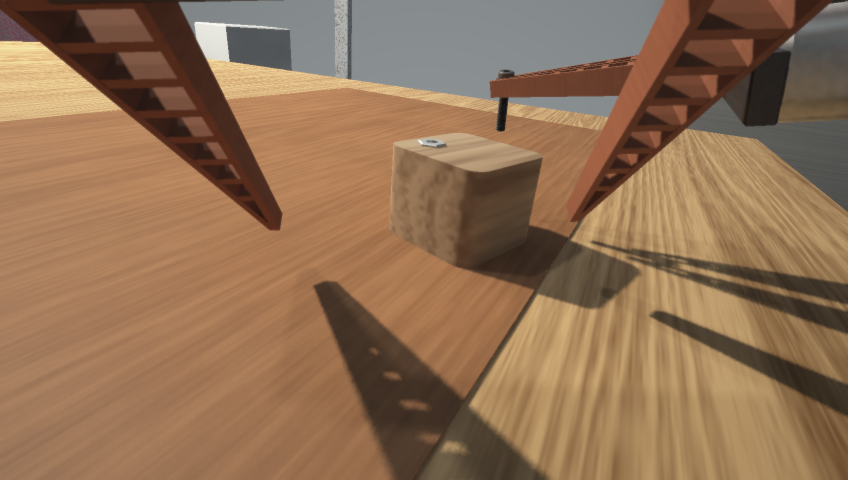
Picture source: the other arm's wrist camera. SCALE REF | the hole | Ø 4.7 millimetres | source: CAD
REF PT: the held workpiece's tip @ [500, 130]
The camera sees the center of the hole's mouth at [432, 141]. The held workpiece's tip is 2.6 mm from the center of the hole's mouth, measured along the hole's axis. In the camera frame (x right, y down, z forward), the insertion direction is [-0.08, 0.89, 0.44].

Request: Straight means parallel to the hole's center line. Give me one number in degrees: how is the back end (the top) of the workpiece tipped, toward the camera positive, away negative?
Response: +9°
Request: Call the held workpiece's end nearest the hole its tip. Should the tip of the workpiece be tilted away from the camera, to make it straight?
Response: No
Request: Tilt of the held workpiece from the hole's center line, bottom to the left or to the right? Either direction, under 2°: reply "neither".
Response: right
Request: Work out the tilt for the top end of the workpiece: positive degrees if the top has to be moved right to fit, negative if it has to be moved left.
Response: +3°
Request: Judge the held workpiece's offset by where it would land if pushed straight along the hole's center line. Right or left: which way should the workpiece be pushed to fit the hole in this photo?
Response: It should be pushed to the left.
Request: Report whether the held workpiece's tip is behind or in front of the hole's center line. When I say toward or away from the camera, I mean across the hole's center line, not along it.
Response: behind
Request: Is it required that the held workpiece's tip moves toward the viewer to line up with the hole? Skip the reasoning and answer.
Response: yes
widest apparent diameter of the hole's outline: 12 px
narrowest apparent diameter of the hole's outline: 3 px
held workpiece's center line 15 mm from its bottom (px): [504, 93]
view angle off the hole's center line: 77°
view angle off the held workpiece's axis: 70°
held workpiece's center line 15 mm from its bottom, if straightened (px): [506, 92]
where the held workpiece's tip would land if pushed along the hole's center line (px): [499, 136]
